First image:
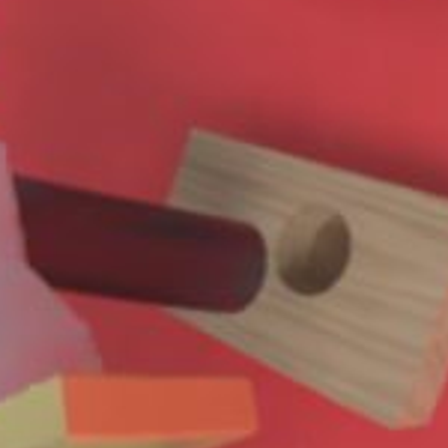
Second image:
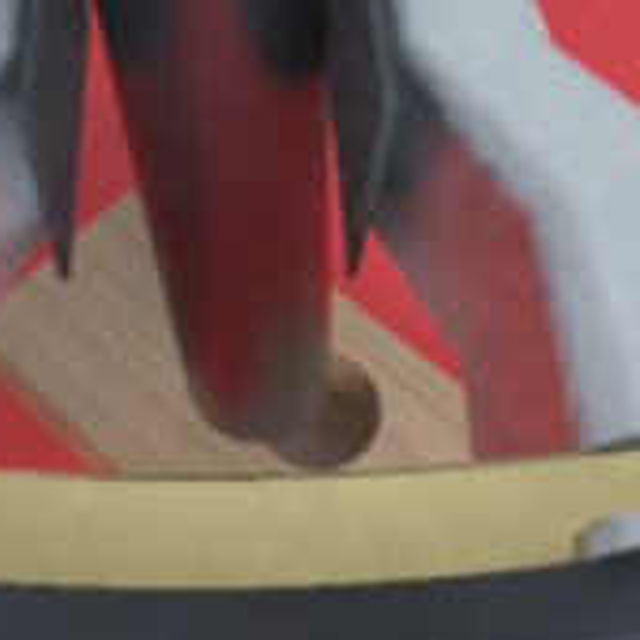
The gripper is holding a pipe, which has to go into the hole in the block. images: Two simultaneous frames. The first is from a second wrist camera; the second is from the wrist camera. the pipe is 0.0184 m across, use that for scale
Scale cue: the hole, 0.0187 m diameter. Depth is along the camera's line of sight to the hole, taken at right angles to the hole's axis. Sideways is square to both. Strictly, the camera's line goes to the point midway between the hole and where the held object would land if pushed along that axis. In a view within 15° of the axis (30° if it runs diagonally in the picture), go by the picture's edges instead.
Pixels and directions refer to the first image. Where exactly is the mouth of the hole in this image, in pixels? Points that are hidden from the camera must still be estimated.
(312, 250)
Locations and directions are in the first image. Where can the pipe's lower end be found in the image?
(235, 267)
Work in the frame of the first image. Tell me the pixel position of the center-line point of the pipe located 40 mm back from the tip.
(58, 237)
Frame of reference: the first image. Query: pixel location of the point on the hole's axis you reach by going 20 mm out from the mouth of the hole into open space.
(253, 238)
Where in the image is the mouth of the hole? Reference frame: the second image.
(316, 408)
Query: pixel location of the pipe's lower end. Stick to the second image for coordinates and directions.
(259, 378)
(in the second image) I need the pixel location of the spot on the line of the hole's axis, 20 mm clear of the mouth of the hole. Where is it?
(342, 352)
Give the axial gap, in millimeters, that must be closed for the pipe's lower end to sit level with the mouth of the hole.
14.0 mm
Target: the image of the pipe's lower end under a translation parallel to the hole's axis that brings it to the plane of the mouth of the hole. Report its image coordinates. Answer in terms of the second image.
(247, 414)
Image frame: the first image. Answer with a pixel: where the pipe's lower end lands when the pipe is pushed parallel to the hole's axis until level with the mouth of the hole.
(276, 274)
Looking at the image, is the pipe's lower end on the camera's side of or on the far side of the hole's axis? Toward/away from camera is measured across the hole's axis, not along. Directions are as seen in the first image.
far side
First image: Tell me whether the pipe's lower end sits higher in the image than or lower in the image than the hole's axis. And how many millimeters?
lower, 6.0 mm
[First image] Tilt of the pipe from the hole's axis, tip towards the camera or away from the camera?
towards
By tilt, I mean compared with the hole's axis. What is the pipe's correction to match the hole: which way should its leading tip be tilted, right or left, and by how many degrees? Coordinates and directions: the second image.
Left, 11 degrees
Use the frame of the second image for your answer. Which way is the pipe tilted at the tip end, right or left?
Right
